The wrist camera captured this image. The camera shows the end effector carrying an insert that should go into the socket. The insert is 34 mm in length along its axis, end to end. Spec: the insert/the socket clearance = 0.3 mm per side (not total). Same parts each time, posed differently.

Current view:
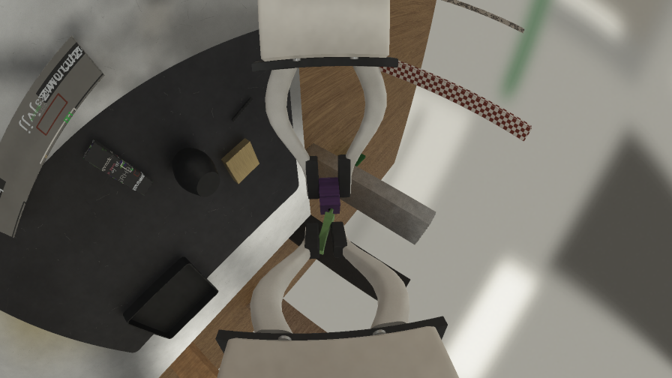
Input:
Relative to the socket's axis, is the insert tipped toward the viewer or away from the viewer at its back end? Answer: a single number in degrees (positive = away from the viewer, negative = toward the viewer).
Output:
0
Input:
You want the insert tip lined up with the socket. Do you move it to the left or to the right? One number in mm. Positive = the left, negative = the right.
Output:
1
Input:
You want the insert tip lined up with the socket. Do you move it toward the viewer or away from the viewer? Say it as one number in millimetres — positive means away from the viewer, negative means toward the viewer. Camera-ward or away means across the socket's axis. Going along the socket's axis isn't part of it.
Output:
2
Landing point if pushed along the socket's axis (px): (331, 208)
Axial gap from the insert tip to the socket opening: 0 mm

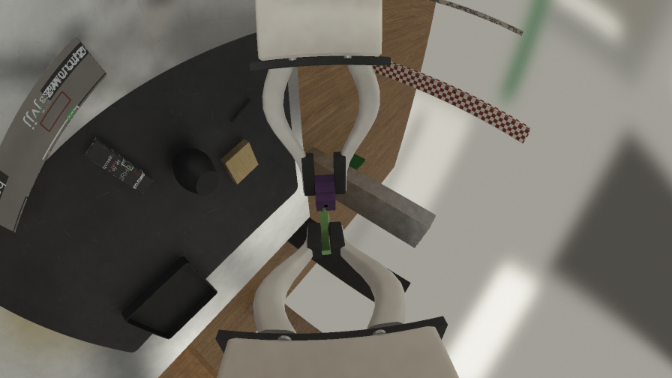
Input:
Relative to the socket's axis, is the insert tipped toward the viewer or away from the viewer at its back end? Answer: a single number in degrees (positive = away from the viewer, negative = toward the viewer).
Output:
0
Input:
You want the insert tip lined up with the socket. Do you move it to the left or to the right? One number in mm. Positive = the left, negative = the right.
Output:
-2
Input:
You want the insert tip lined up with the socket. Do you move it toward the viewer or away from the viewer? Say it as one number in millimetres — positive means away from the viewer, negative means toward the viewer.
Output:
3
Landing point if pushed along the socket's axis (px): (323, 204)
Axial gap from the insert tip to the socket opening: 4 mm

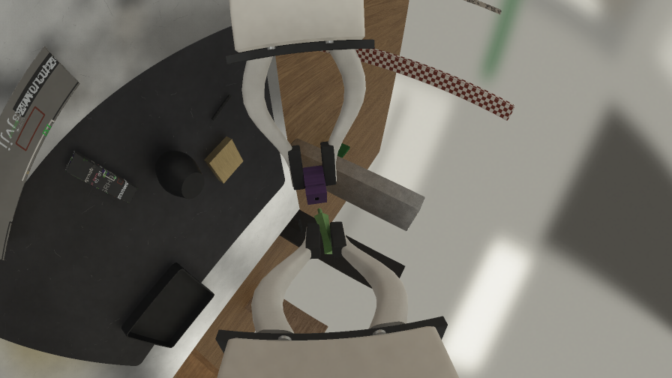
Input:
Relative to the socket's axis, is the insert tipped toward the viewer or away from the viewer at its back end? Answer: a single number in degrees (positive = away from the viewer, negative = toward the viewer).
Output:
3
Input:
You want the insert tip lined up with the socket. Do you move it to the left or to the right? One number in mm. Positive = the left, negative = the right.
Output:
1
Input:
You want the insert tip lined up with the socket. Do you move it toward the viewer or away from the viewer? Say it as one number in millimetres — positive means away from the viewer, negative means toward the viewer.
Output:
-4
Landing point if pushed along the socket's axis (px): (318, 201)
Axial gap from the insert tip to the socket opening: 6 mm

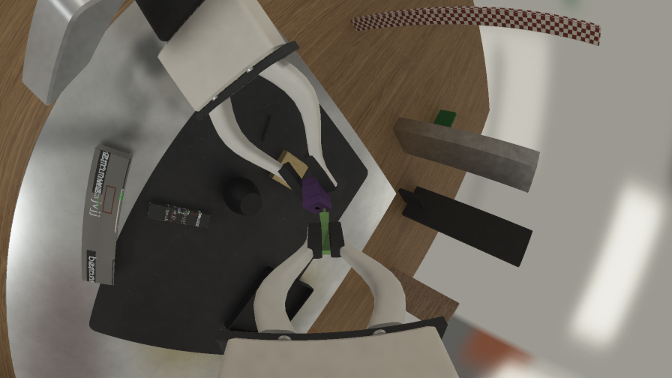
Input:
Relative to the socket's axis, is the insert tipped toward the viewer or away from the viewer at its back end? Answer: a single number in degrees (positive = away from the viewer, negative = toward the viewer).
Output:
-3
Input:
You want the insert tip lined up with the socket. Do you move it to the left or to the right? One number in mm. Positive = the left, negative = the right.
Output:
5
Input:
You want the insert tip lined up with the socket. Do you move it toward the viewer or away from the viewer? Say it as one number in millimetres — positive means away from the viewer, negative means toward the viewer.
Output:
1
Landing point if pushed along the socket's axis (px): (323, 207)
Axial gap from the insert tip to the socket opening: 1 mm

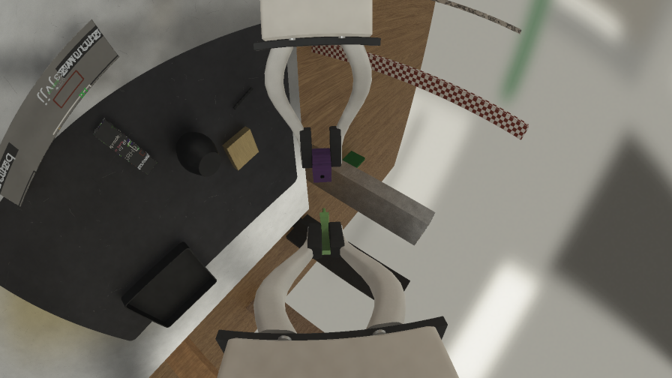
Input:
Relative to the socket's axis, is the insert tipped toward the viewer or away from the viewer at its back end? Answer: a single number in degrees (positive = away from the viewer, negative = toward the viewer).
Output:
0
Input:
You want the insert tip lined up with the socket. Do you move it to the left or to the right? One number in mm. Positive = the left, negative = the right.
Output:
0
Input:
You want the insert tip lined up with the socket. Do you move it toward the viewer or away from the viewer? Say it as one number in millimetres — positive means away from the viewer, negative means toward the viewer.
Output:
0
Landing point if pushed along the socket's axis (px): (322, 176)
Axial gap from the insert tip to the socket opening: 29 mm

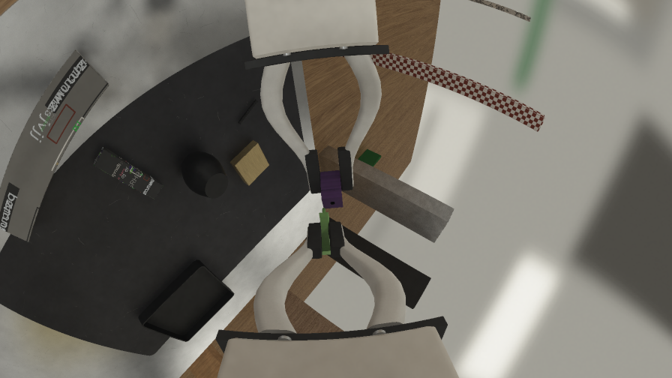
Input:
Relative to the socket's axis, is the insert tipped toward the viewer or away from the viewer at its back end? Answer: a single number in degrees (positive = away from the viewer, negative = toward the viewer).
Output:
2
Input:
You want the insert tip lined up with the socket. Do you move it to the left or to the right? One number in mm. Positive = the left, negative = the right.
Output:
-7
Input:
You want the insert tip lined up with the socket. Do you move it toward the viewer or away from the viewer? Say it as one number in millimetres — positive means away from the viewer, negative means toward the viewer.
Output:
-2
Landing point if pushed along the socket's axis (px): (323, 205)
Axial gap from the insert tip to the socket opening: 3 mm

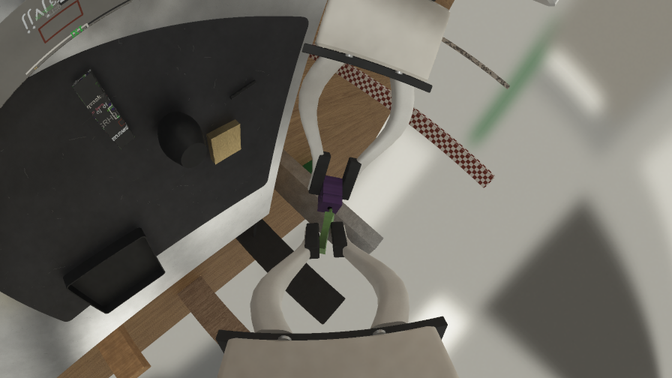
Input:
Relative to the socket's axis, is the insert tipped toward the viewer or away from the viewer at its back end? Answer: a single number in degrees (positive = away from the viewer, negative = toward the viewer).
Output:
-3
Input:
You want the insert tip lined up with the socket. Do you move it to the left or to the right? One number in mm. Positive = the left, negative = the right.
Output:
1
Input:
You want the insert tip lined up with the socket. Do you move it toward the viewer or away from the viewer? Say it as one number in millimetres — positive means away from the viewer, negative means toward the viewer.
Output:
0
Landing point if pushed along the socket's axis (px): (331, 208)
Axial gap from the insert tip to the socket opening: 1 mm

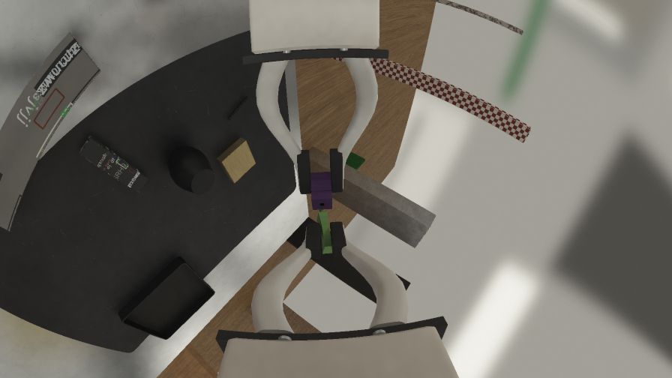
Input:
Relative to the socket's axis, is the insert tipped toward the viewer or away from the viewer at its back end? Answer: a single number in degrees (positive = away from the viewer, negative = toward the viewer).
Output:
-10
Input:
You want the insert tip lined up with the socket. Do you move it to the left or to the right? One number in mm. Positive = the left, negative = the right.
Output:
-1
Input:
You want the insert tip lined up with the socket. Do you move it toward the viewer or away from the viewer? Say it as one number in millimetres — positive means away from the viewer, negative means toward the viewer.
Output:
-6
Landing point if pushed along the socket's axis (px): (320, 208)
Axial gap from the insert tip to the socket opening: 2 mm
